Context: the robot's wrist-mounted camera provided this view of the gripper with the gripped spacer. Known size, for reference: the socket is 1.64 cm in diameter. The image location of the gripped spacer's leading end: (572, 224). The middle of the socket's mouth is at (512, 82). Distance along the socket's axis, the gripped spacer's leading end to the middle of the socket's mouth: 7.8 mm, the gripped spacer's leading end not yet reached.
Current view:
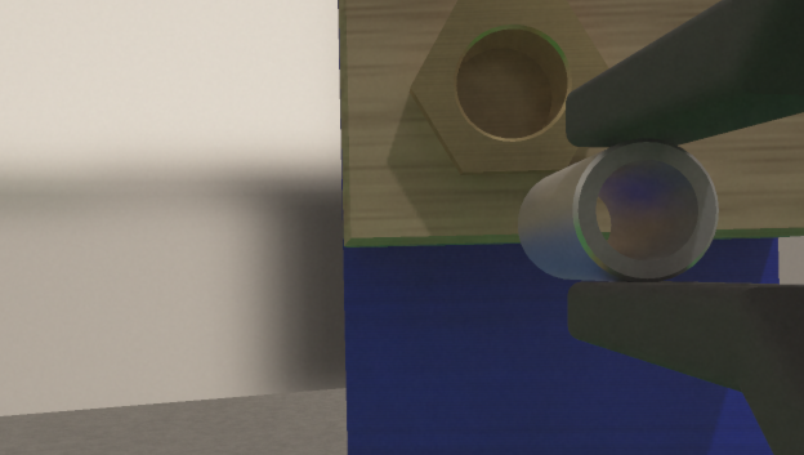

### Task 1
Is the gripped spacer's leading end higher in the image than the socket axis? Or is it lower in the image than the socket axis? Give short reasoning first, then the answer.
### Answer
Tip at (572, 224), socket at (512, 82)
Gap along the axis ≈ 7.8 mm
Pushed straight in, it lands at (559, 227)
Its miss has a component of 144.7 px down in the image
Scale that way ≈ 6.74 px/mm
Offset = 144.7 / 6.74 = 21.5 mm
=> Lower

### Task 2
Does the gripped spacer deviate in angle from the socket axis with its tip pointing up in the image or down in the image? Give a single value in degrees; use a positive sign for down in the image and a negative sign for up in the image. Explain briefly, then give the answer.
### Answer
Tip at (572, 224)
20 mm back along its center line: (622, 215)
If it were straight, that would be at (615, 216)
The difference has a component of 1.6 px up in the image
At about 8.83 px/mm, that's 1.6 / 8.83 = 0.2 mm
Its rear end leans asin(0.2 / 20) = 1° that way, so its tip points down in the image
=> 1

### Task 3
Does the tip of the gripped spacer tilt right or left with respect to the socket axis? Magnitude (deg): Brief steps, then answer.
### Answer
Tip at (572, 224)
20 mm back along its center line: (622, 215)
If it were straight, that would be at (615, 216)
The difference has a component of 6.9 px right
At about 9.02 px/mm, that's 6.9 / 9.02 = 0.8 mm
Its rear end leans asin(0.8 / 20) = 2° that way, so its tip points left
=> 2 deg left
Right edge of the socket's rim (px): (568, 82)
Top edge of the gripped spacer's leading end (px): (572, 170)
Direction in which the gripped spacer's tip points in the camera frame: [0.03, 0.01, 1.00]
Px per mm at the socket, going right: 6.8
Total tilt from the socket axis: 2 deg
